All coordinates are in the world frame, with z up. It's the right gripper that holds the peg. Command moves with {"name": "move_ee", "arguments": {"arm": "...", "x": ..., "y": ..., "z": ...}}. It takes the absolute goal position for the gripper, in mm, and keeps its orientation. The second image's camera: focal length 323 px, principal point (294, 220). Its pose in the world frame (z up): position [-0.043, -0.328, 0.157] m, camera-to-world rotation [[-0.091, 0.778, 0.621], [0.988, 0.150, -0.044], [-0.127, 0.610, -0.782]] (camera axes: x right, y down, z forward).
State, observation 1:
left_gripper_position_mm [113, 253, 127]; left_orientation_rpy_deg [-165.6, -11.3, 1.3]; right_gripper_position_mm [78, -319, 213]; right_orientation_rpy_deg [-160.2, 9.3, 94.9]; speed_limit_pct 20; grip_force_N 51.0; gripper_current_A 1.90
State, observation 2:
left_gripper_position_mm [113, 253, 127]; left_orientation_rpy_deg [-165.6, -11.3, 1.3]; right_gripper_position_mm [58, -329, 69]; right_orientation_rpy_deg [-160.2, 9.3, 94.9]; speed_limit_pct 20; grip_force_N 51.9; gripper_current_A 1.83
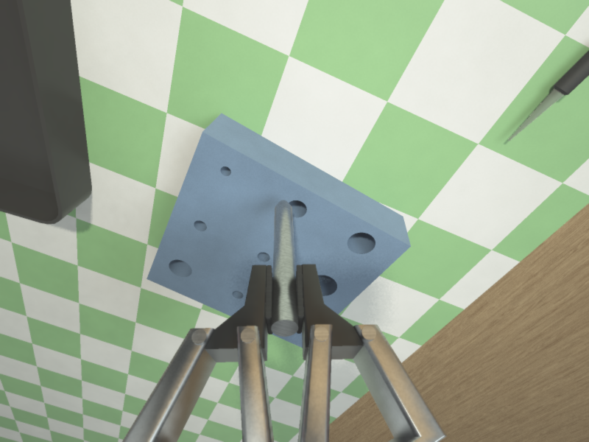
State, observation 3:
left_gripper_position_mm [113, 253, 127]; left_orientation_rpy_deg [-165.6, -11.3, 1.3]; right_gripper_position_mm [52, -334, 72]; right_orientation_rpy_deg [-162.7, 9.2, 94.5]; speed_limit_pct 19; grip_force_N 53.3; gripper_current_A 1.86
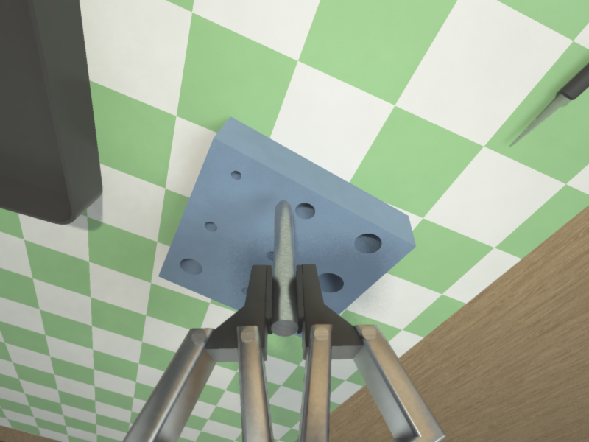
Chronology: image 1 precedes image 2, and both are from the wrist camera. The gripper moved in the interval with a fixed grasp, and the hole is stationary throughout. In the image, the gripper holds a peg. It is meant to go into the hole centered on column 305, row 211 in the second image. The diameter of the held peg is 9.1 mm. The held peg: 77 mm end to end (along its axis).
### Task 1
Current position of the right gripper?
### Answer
[52, -334, 72]
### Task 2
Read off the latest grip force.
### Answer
53.3 N
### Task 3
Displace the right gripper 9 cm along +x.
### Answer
{"name": "move_ee", "arguments": {"arm": "right", "x": 142, "y": -334, "z": 72}}
